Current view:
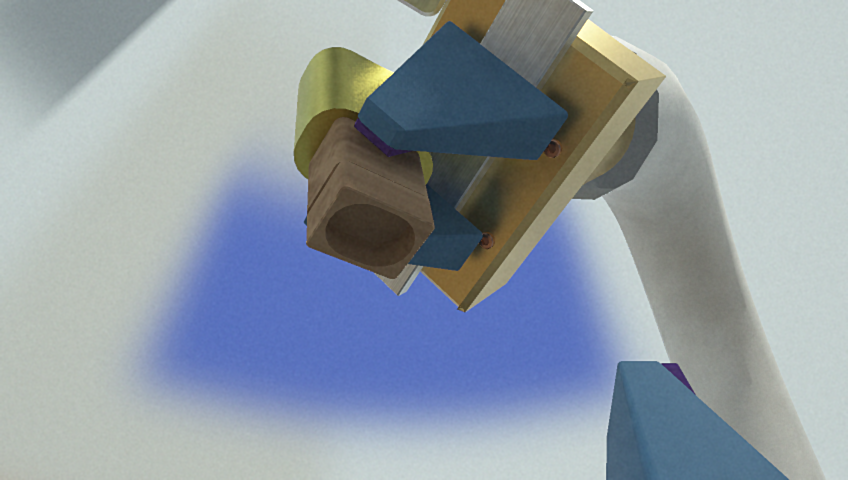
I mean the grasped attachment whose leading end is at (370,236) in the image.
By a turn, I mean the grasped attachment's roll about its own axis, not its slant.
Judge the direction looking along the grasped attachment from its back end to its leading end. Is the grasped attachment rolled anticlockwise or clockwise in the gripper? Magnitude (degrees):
4 degrees anticlockwise
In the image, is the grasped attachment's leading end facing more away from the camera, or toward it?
Toward
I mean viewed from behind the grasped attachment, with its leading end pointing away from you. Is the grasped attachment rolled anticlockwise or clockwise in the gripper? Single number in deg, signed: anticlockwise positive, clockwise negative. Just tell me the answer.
4
